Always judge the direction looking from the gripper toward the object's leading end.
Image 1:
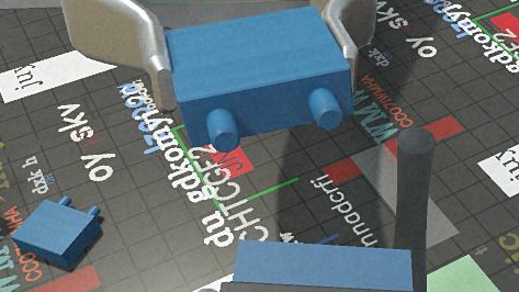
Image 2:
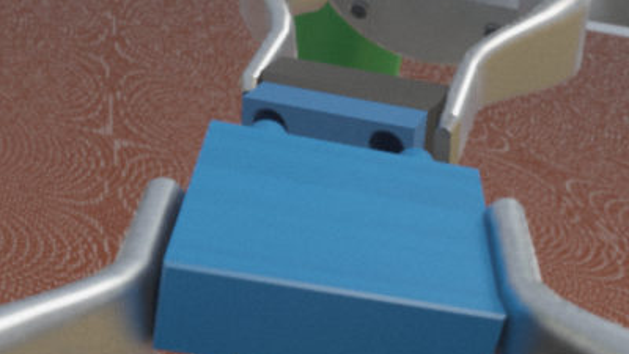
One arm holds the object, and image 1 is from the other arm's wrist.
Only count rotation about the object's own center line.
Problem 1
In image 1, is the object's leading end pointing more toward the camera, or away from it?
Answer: Toward
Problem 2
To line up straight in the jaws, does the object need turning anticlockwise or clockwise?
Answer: Anticlockwise
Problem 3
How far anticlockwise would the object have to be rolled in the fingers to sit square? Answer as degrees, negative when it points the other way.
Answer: 8
